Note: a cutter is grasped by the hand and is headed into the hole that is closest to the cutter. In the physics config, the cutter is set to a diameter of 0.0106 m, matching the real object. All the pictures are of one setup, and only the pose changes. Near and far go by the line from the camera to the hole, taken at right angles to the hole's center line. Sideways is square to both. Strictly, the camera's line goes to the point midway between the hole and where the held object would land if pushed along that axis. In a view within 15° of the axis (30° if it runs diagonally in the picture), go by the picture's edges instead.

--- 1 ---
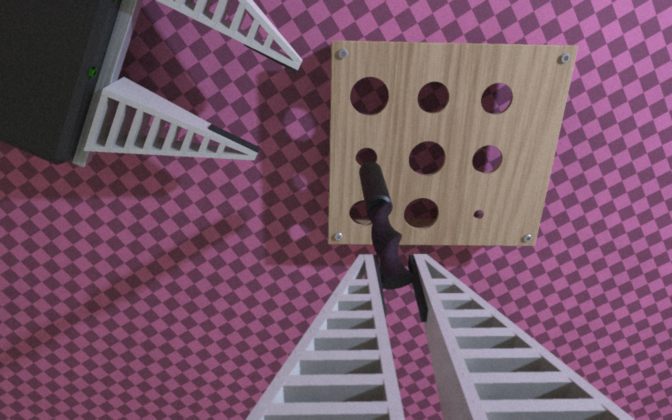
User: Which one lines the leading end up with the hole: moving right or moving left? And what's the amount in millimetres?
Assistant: 0.2 mm left
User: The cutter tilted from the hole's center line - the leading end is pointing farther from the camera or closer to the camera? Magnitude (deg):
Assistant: 0°
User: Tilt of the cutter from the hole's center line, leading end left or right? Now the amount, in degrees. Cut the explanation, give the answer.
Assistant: 0°
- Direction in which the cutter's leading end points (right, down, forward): [-0.02, -0.41, 0.91]

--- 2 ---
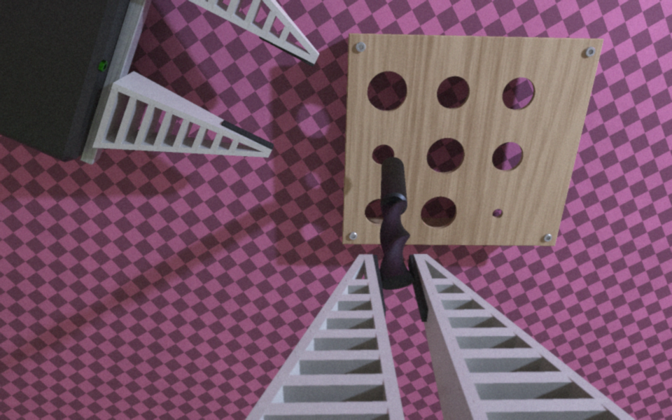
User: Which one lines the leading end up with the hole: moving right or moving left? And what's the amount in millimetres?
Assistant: 2.3 mm left
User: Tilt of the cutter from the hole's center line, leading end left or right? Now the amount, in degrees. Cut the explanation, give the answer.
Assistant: 7° right
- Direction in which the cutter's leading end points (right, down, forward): [0.09, -0.44, 0.89]

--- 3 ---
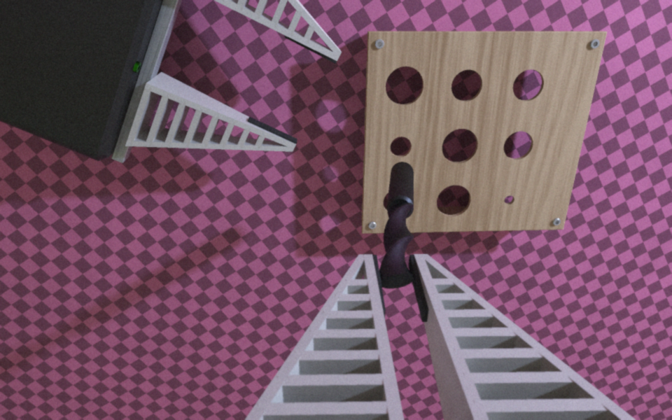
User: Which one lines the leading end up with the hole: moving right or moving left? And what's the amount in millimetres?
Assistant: 5.2 mm right
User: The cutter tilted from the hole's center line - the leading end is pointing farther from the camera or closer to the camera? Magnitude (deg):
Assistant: 6° farther
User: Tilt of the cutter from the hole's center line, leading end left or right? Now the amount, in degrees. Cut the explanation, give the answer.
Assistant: 10° right
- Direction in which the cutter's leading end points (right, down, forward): [0.14, -0.41, 0.90]

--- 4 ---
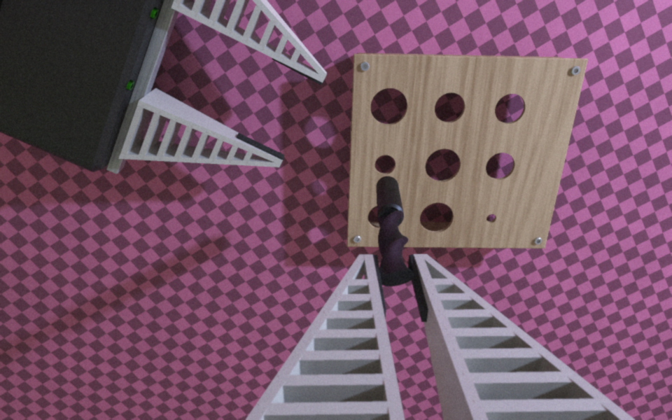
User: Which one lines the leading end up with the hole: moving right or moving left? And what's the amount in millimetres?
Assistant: 2.3 mm right
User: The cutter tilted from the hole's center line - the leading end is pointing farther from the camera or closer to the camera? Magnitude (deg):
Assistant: 7° farther
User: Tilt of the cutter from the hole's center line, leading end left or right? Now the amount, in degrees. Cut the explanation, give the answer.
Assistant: 3° right
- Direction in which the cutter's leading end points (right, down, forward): [0.07, -0.33, 0.94]

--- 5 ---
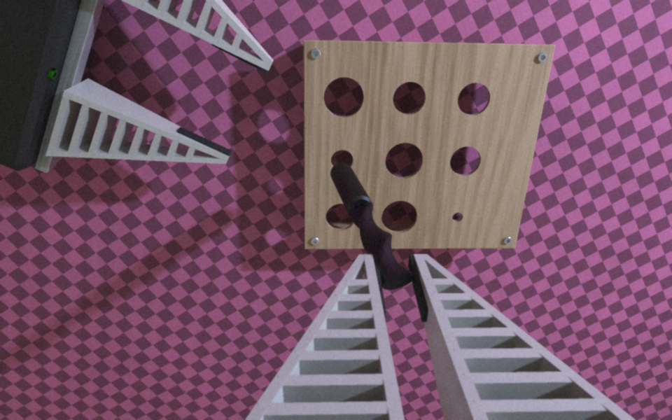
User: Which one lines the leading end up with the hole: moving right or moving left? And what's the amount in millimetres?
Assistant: 1.5 mm right
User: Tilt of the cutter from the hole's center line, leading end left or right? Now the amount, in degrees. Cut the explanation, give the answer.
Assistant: 7° left
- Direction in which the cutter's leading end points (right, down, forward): [-0.17, -0.41, 0.90]

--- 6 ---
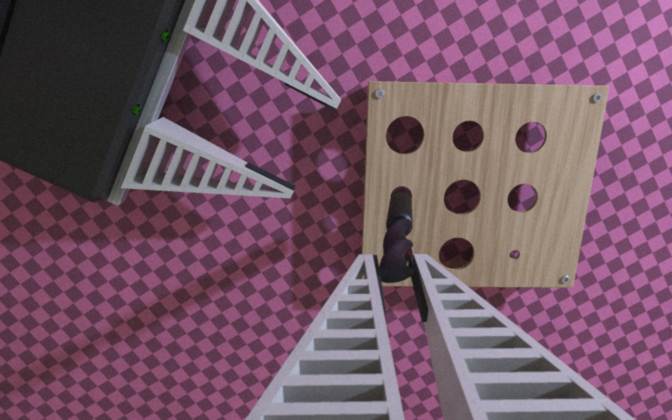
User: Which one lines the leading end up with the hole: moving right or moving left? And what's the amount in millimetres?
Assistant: 1.4 mm right
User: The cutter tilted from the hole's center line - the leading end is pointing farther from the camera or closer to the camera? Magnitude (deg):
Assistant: 7° farther
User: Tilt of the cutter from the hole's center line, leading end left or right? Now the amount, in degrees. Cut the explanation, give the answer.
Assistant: 7° right
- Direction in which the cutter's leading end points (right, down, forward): [0.14, -0.24, 0.96]
